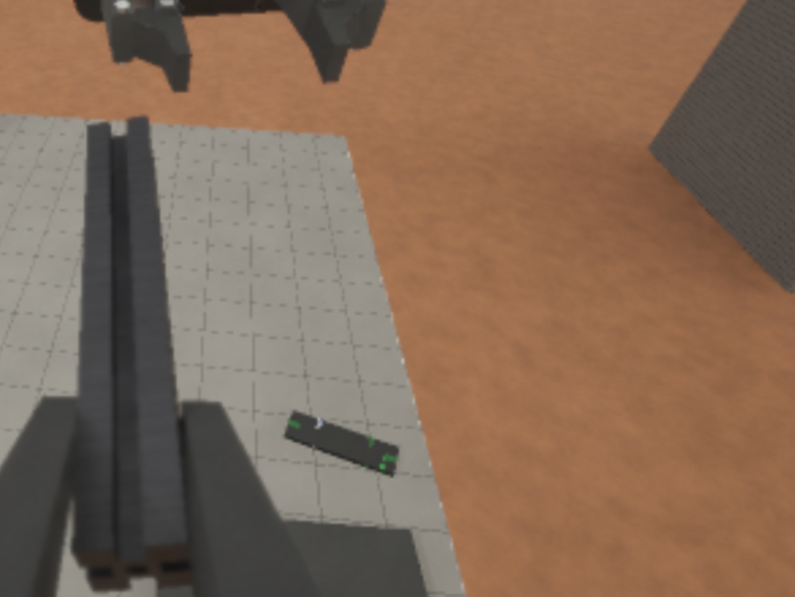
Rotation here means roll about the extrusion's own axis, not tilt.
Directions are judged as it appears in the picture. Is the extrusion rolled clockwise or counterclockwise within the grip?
Counterclockwise

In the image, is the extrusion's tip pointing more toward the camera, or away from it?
Away
